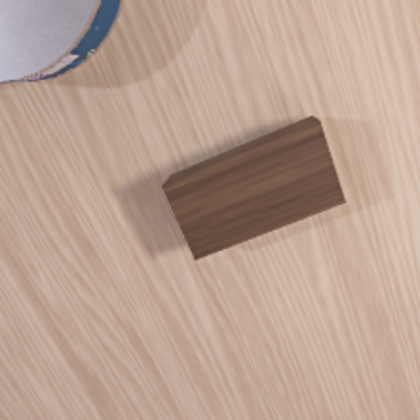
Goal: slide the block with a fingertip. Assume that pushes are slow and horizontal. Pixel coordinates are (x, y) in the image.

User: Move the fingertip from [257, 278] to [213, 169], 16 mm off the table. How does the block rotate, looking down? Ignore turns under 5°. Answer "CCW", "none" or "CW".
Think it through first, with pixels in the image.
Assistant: In the image, it goes mostly up.
The center of mass is at [253, 187].
The push's line passes left of the center of mass.
Pushing up, left of the center of mass, turns it clockwise.
Answer: CW
